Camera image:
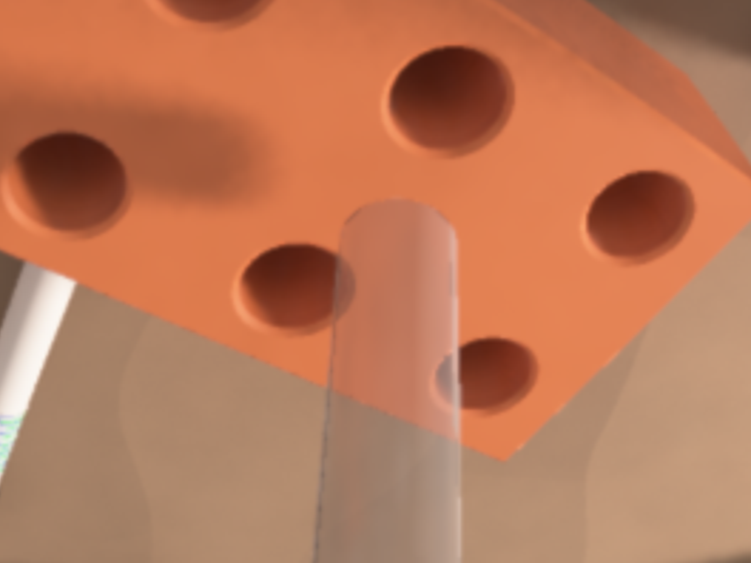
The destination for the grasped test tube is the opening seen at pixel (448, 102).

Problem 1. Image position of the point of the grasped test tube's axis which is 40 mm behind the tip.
(388, 499)

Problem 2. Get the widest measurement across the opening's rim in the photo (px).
121 px

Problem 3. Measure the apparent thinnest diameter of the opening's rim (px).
102 px

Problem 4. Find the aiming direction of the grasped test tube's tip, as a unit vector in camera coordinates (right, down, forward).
[0.04, -0.73, 0.68]

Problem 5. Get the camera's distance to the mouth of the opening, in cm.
14.8 cm

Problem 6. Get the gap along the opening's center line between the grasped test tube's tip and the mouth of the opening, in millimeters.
11 mm

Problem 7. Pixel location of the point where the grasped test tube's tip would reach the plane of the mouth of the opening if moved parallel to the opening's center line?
(384, 190)

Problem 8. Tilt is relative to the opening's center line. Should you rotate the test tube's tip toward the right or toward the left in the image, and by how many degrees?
Toward the left, 11°

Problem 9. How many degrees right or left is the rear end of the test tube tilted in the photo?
11° left.

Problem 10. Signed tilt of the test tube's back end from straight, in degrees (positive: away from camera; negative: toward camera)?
+2°

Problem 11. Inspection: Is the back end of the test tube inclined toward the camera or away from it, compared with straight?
The back end is inclined 2° away from the camera.

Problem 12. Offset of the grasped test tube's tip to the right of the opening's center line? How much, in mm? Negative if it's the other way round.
-11

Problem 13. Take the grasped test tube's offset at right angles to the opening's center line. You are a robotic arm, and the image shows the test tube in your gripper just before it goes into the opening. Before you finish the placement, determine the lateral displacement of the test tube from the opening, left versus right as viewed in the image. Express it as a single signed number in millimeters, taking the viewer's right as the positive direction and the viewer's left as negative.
-11 mm

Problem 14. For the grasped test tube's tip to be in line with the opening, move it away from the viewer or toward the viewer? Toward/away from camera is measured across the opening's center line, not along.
Toward

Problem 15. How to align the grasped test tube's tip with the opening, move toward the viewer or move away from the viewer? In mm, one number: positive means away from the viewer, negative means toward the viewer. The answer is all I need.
-10

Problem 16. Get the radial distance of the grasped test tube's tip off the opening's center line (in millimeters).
15 mm
